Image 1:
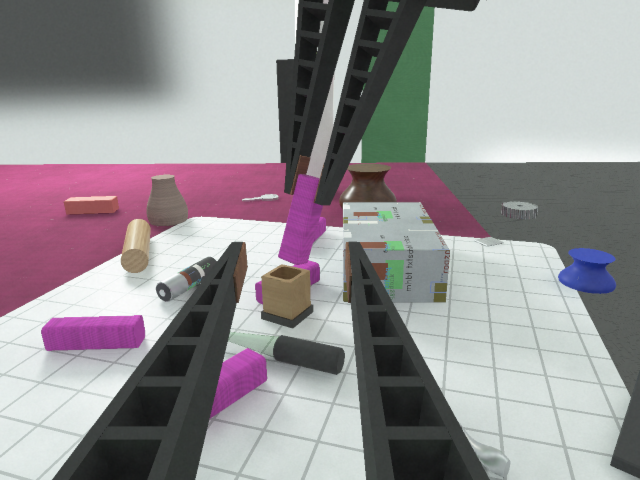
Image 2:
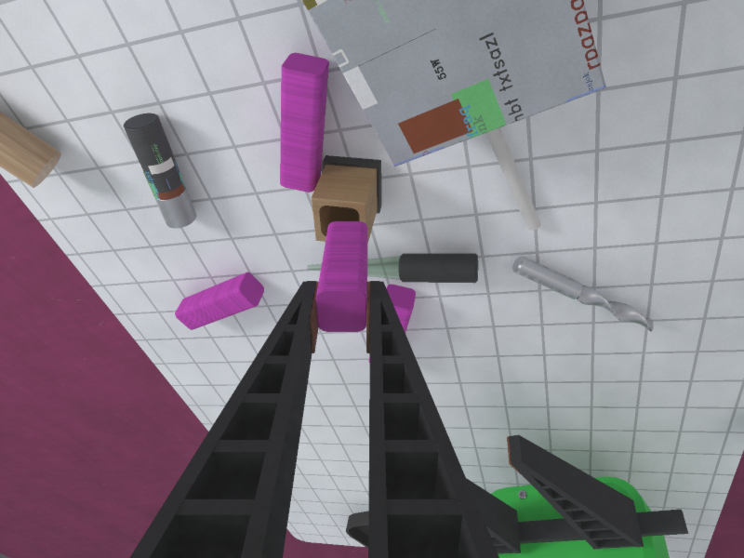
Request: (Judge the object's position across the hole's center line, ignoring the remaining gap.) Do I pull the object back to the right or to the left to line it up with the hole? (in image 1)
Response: left

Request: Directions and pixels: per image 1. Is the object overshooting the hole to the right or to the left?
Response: right

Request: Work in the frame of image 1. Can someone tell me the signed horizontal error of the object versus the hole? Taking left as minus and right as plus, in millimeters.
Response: +4.4 mm

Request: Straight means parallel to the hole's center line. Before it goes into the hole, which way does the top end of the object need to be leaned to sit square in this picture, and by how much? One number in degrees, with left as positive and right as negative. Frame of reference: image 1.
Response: 16°

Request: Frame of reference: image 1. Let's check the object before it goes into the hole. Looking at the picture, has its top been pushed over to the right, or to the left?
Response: Right

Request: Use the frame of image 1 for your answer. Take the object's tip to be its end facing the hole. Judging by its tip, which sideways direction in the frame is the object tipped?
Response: Left

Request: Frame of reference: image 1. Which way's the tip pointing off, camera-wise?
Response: Toward the camera.

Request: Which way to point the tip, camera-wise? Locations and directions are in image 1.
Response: Away from the camera.

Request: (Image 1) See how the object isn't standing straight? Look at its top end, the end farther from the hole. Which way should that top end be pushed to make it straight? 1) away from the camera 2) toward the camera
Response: 2

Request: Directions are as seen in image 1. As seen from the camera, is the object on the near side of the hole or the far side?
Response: near
